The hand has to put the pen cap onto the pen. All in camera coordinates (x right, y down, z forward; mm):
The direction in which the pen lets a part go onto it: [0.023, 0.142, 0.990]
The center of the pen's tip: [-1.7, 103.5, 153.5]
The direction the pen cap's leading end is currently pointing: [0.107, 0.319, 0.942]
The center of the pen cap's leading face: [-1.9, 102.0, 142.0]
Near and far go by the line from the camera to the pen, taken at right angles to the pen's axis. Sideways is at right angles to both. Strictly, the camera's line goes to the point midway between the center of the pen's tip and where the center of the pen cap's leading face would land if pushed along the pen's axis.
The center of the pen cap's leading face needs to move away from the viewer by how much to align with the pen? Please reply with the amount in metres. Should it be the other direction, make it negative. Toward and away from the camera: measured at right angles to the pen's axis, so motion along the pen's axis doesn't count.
-0.0001
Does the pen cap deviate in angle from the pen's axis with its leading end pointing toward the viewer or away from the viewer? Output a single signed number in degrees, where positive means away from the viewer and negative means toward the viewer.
+10
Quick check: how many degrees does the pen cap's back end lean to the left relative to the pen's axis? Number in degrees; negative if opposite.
+6
